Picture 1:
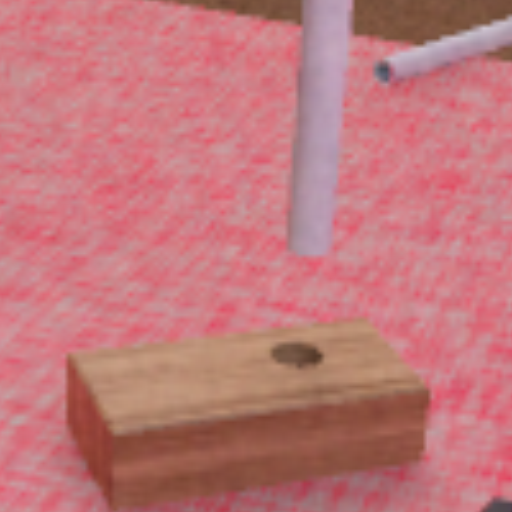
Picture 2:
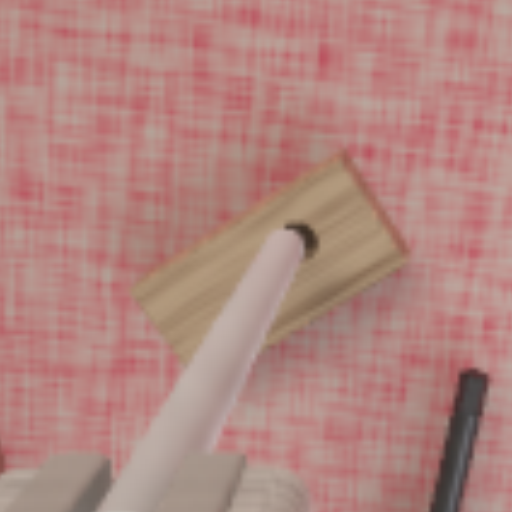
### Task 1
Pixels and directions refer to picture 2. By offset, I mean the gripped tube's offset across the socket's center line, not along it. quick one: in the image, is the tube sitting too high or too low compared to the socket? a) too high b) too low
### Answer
a
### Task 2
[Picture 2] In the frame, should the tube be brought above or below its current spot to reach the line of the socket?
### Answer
Below
